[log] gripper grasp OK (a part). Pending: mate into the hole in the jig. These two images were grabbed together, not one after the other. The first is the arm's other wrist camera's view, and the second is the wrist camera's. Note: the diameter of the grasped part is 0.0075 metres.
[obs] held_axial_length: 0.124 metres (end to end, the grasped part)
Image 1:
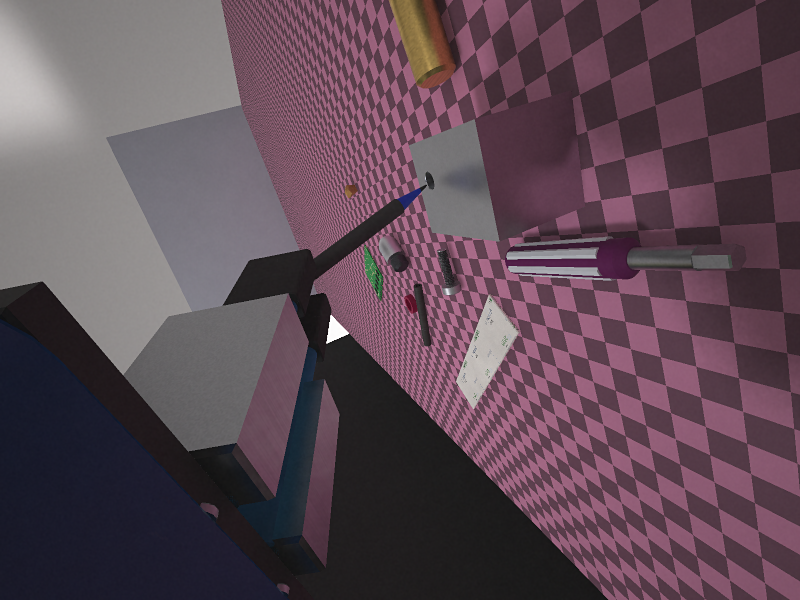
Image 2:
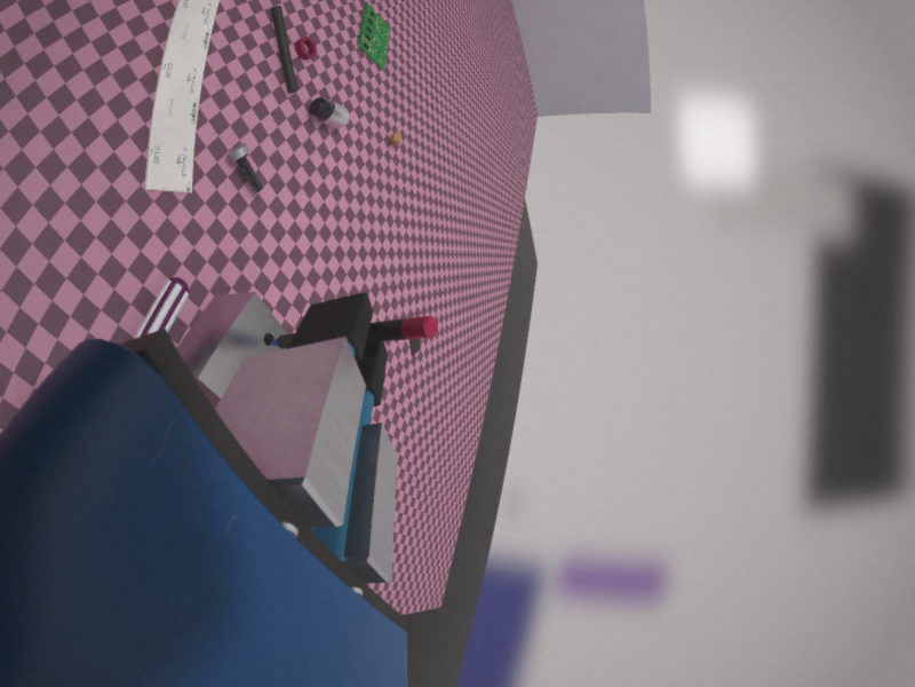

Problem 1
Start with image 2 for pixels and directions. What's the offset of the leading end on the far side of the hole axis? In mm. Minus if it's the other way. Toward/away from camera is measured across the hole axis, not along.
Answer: -3.1

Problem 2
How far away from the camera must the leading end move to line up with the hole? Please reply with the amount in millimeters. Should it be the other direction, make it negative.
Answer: 3.1

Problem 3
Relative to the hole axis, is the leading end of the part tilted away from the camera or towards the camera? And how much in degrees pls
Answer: away, 16.0 deg

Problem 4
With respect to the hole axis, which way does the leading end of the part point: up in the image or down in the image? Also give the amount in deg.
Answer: down, 3.9 deg

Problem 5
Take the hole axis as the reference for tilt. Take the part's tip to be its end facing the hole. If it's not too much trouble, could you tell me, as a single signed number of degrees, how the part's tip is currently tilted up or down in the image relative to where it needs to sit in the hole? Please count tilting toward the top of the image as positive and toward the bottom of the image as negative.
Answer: -3.9°
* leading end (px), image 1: [426, 185]
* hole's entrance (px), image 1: [429, 181]
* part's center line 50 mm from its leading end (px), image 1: [343, 247]
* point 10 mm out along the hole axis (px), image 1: [411, 187]
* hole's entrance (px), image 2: [269, 339]
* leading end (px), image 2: [269, 343]
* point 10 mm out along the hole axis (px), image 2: [280, 339]
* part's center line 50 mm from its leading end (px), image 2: [313, 338]
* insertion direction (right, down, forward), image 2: [-0.94, -0.03, 0.35]
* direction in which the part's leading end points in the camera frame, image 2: [-0.80, 0.05, 0.59]
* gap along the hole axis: 3.9 mm
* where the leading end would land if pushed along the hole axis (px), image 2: [265, 343]
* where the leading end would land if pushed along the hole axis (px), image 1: [433, 182]
